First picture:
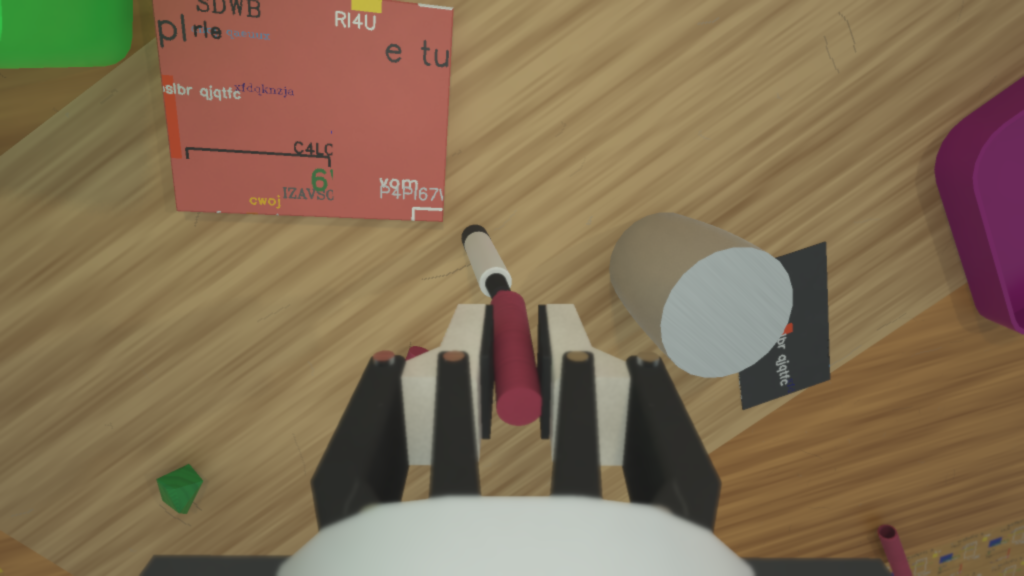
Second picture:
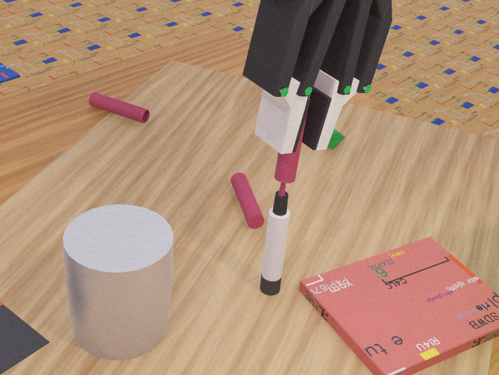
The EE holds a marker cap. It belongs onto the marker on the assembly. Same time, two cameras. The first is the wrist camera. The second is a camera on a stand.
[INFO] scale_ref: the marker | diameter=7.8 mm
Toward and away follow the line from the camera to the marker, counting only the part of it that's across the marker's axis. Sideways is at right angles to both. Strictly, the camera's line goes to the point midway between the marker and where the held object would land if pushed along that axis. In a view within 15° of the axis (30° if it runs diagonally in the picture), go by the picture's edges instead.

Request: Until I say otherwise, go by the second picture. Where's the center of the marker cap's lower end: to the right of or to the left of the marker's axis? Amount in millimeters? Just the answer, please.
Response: 0.4 mm right
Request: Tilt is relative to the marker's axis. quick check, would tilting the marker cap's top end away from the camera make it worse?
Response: yes
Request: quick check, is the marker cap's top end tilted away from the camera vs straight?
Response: yes
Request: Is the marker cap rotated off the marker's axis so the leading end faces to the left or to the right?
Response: Left
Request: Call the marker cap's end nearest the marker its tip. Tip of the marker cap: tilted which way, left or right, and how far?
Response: 2° to the left
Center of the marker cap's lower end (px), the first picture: (507, 306)
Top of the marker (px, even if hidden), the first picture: (506, 305)
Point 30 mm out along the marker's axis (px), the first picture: (526, 348)
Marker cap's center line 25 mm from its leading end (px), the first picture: (512, 348)
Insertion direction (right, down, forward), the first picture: [-0.19, -0.36, 0.91]
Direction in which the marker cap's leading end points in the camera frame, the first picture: [-0.06, -0.45, 0.89]
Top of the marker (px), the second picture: (283, 182)
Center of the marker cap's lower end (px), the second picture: (284, 178)
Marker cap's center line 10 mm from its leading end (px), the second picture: (287, 161)
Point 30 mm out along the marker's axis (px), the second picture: (289, 133)
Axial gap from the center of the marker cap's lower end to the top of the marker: 2.5 mm
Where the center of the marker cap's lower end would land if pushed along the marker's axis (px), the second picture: (284, 182)
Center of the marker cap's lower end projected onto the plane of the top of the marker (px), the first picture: (506, 303)
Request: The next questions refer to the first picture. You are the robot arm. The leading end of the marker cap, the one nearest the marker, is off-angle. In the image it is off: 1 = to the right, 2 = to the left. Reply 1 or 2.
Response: 1
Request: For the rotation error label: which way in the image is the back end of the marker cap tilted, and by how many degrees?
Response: Left, 9°
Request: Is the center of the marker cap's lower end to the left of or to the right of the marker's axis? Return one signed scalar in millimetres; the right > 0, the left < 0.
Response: 0.3
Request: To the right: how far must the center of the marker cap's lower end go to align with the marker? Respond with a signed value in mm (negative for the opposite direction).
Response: -0.3
